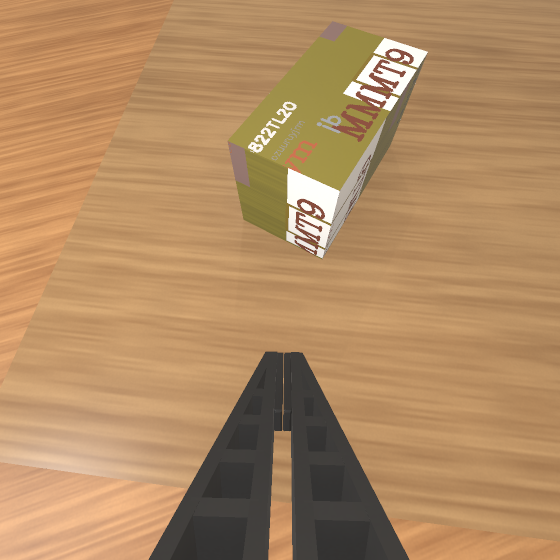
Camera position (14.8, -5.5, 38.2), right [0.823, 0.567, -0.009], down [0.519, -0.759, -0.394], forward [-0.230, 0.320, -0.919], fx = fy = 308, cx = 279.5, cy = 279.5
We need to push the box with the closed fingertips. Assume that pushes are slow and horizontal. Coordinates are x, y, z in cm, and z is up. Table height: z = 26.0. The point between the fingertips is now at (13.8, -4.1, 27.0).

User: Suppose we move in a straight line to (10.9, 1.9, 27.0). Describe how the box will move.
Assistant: It slides along with almost no turn.
